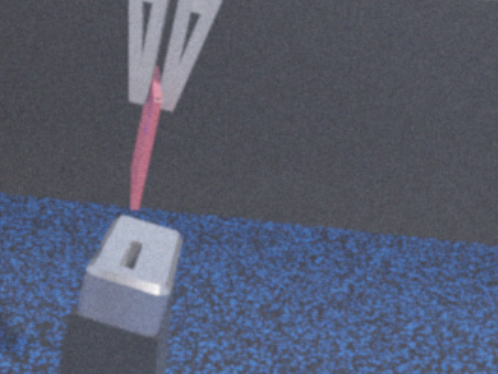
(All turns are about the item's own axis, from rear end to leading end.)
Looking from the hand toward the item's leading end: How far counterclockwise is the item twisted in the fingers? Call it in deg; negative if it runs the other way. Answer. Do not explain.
10
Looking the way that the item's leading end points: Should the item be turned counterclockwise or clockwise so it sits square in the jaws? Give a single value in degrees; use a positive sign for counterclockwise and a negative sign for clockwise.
-10
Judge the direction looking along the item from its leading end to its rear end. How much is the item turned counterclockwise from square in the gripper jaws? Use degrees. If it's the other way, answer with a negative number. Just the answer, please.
-10
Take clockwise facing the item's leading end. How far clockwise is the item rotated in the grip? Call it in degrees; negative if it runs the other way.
10
